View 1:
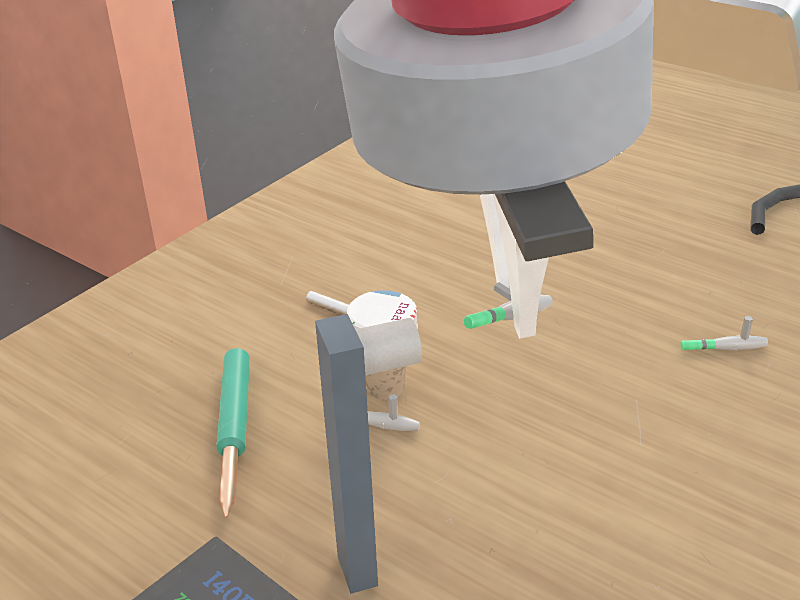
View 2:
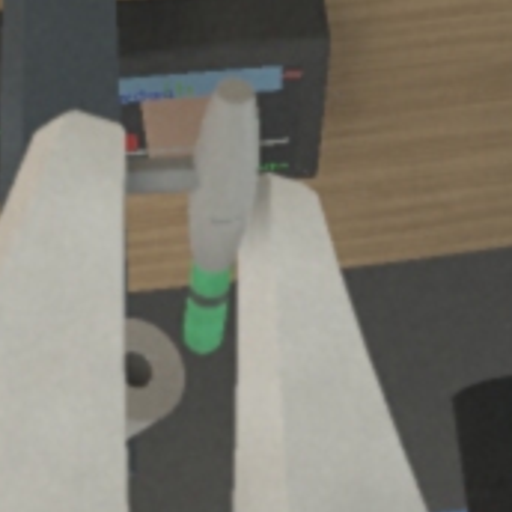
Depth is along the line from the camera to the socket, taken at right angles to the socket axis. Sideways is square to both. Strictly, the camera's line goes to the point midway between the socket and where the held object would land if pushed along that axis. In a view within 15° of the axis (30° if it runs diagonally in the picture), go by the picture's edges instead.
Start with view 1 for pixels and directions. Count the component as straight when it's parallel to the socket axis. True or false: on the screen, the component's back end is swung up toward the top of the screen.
True

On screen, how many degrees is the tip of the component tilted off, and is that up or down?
2°, down

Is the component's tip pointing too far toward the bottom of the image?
Yes

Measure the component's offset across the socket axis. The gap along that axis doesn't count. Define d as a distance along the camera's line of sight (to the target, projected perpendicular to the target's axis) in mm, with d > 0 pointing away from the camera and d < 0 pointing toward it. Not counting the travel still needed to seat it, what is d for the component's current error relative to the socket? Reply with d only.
-1.3

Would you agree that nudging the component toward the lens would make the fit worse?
Yes

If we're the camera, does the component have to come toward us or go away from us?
away from us

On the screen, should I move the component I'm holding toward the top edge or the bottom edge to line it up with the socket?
bottom

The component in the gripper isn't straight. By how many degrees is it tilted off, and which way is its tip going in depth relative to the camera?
27°, tip toward the camera

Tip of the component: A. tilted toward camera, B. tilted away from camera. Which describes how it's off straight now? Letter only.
A

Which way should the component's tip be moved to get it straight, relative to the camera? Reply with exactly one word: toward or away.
away
